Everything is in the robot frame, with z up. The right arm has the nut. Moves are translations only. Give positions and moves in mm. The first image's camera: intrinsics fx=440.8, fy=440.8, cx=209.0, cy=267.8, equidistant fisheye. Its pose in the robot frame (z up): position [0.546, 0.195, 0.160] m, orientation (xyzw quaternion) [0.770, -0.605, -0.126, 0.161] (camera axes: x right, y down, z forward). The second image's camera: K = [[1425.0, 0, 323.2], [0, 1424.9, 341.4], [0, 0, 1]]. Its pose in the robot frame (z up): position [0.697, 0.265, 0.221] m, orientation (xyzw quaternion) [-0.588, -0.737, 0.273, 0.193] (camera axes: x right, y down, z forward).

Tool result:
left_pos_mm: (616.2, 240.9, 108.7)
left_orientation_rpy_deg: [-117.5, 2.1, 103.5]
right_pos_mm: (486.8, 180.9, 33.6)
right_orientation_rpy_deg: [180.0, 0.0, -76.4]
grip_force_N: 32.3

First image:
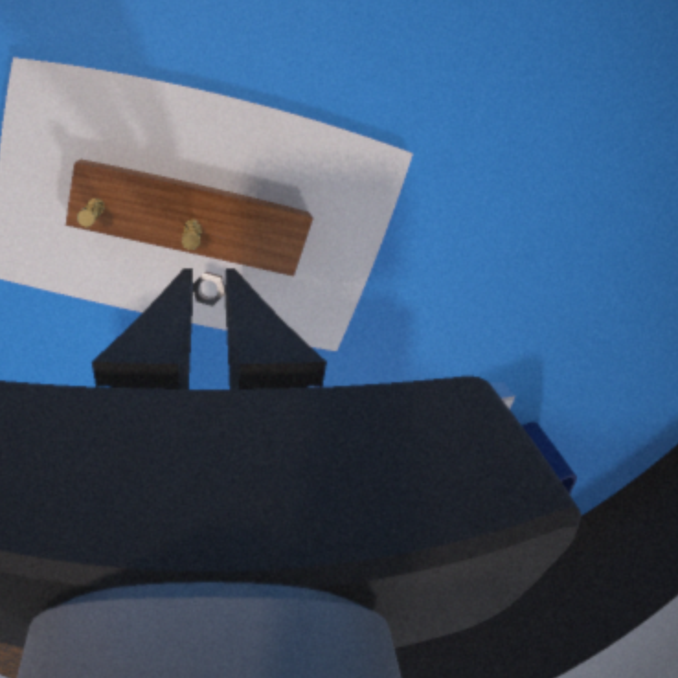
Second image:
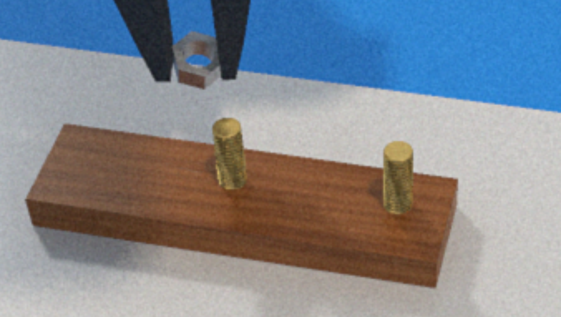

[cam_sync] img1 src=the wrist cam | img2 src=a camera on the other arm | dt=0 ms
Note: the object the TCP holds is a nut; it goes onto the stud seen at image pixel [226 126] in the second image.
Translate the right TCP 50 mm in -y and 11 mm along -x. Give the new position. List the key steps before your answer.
Now at (486.8, 180.9, 33.6)
Move by (-11.0, -50.0, 0.0)
x: 486.8 - 11.0 = 475.8
y: 180.9 - 50.0 = 130.9
z: 33.6 + 0.0 = 33.6
=> (475.8, 130.9, 33.6)
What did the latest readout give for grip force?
32.3 N
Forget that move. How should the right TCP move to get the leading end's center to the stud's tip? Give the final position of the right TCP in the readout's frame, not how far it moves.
(499.7, 190.4, 30.7)
